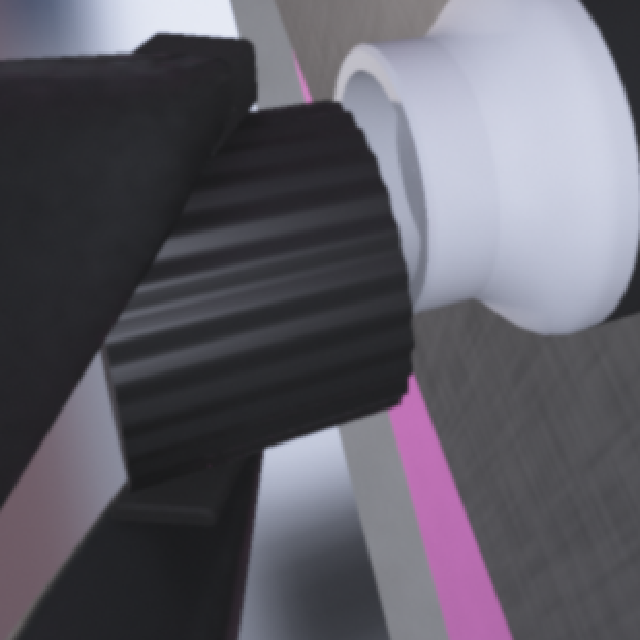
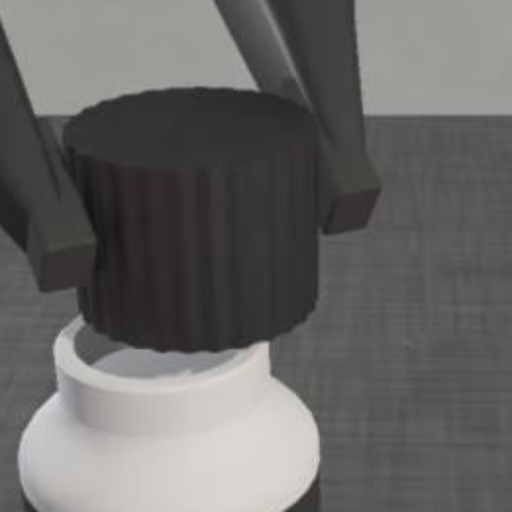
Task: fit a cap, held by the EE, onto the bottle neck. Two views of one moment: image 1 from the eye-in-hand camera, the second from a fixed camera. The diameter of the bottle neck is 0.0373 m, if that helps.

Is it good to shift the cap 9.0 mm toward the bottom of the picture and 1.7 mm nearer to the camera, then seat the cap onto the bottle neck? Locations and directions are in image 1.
Not yet. That move goes the wrong way. Move the cap 9.0 mm toward the top of the picture and 1.7 mm nearer to the camera. Then guide it straight on.
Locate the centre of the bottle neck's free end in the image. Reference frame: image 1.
(376, 181)
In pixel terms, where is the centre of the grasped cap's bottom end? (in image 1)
(355, 253)
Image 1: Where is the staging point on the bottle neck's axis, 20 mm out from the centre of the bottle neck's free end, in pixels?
(222, 210)
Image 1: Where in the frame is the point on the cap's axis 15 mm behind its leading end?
(240, 280)
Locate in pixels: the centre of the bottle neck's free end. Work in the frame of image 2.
(161, 337)
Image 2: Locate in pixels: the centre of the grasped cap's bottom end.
(198, 297)
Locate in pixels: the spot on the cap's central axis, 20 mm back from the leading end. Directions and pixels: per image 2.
(193, 190)
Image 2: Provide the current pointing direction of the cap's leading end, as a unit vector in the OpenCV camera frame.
[0.01, 0.86, 0.51]
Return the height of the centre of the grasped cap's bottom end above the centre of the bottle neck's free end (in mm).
4.3
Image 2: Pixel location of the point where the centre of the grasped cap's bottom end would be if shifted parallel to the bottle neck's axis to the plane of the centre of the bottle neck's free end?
(200, 319)
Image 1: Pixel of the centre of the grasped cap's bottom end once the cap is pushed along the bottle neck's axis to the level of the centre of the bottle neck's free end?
(385, 246)
